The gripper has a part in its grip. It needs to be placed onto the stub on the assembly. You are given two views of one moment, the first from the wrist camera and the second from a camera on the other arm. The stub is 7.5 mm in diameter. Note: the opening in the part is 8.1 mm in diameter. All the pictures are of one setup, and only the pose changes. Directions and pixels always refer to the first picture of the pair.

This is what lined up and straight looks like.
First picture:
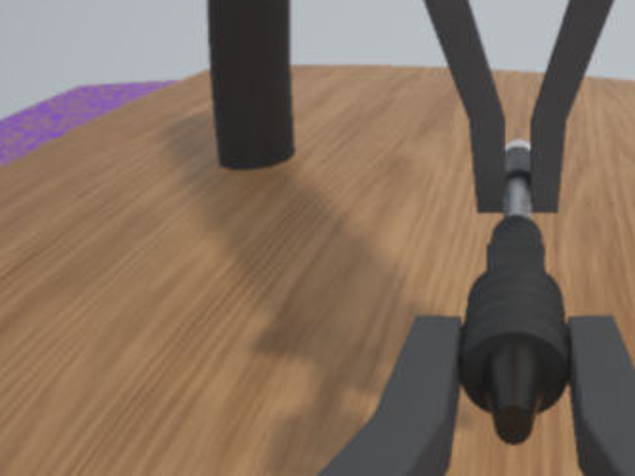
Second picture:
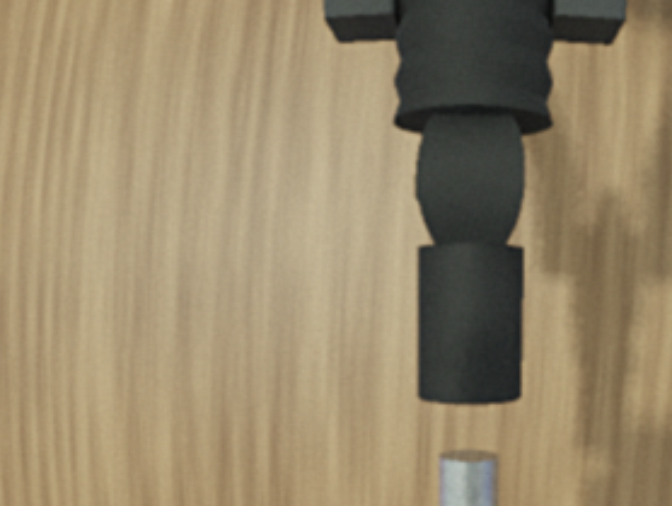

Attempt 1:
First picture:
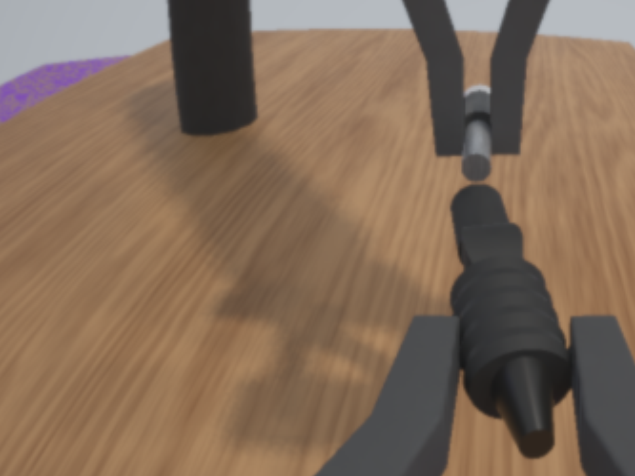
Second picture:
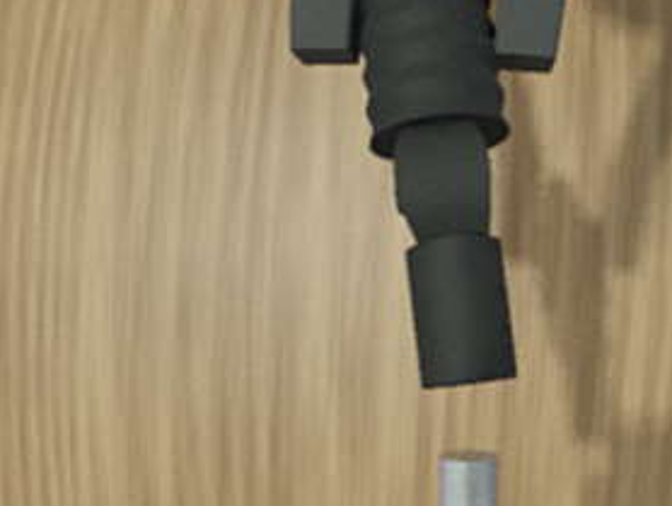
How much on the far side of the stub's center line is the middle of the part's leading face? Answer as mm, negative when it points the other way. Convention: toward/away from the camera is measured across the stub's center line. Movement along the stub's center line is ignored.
6.7

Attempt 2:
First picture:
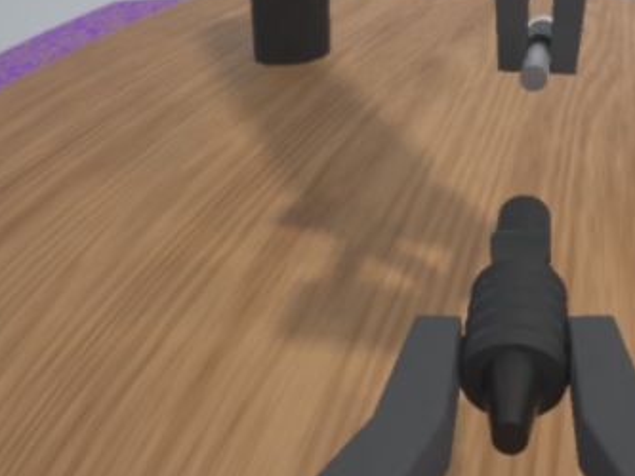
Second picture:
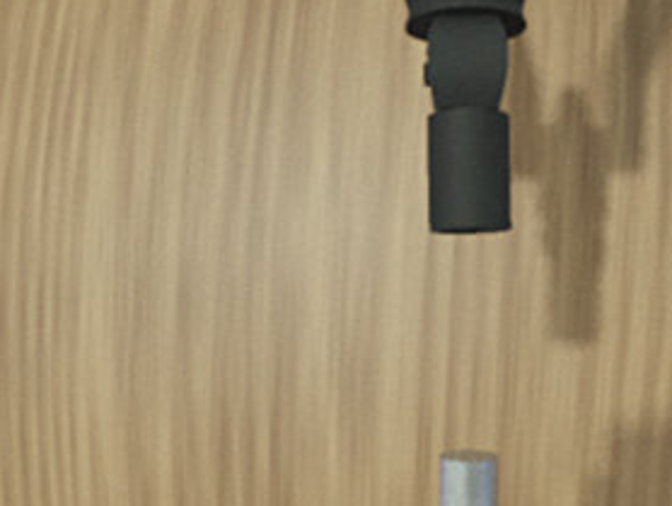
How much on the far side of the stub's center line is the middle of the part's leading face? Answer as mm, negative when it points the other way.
26.4

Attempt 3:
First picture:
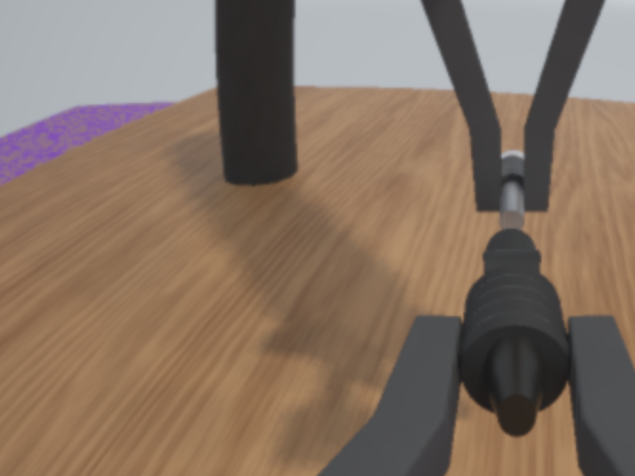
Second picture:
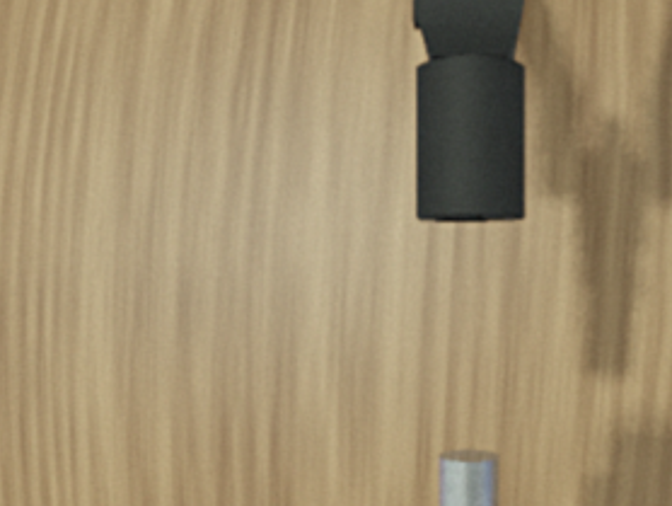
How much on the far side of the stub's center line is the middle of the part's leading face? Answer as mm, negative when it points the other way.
-1.9

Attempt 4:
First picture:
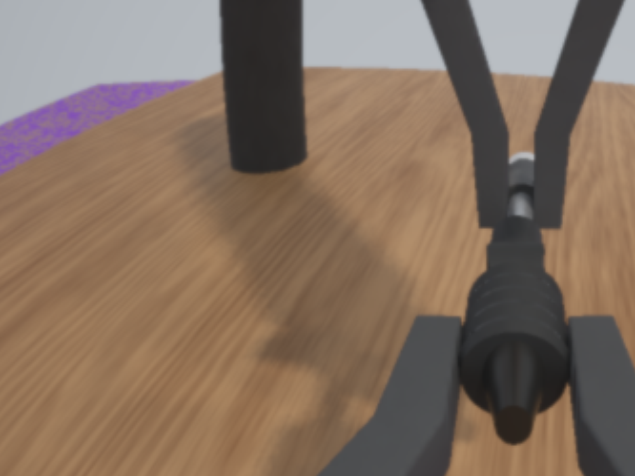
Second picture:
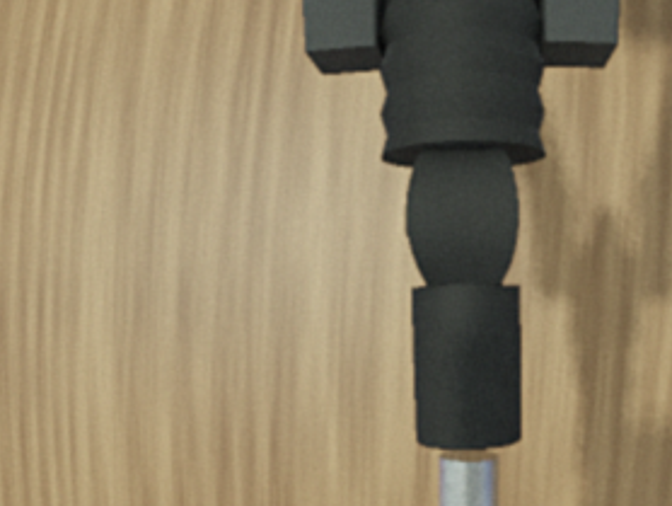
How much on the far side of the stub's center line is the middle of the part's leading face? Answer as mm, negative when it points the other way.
-2.9
